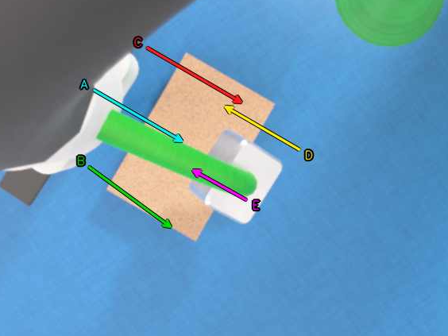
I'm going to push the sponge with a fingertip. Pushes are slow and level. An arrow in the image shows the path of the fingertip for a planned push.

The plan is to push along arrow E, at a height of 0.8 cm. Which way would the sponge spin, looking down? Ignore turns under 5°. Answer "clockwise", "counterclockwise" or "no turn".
clockwise
